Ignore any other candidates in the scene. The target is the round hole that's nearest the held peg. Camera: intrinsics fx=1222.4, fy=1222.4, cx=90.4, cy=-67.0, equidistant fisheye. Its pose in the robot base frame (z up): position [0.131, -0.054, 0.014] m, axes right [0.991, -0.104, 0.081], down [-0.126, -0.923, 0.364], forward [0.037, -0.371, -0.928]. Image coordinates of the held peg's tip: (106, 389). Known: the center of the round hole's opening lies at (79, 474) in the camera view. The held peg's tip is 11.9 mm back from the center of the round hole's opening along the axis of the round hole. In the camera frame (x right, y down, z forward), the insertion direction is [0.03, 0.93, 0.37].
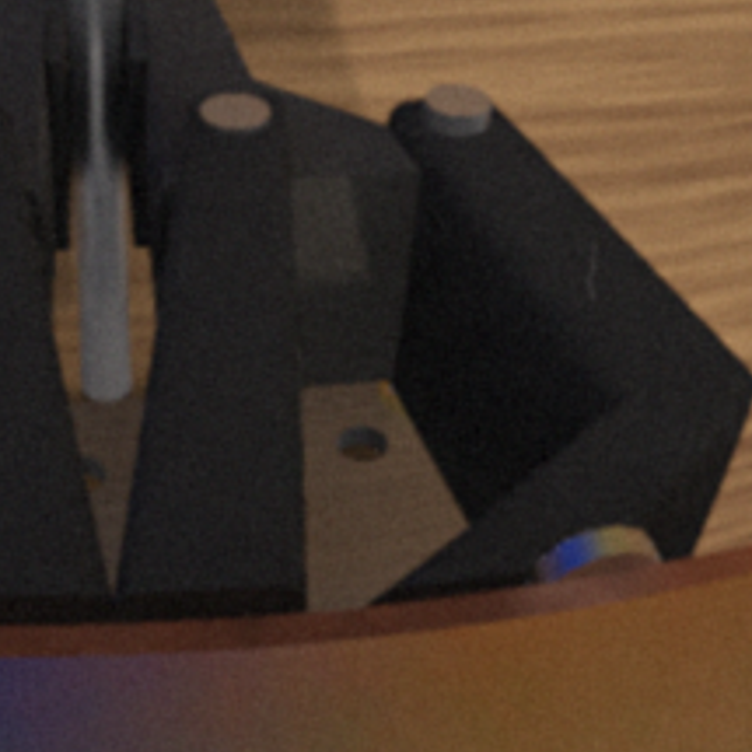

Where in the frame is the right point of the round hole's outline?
(106, 473)
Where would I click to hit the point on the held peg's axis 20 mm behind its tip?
(101, 237)
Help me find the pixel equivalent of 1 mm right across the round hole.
9.1
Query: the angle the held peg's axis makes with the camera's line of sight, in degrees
47.2
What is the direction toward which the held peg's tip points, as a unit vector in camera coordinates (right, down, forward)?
[0.03, 0.93, 0.36]
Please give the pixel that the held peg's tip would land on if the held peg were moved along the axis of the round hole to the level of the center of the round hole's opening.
(108, 466)
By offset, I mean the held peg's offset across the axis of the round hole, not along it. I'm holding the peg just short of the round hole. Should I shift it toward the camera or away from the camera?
I should shift it toward the camera.
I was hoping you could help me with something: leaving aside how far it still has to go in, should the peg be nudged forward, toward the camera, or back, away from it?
forward
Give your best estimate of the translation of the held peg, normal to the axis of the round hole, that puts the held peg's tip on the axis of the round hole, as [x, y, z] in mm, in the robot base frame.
[-3.4, 0.2, 0.9]
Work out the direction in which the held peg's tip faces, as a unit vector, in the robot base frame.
[-0.08, -1.00, 0.00]
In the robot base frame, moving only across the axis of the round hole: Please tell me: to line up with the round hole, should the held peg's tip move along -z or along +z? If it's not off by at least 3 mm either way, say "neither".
neither
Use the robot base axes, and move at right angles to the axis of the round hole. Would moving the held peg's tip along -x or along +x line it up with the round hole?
-x
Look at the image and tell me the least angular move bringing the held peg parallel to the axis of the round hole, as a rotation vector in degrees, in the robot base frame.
[0, 0, 0]
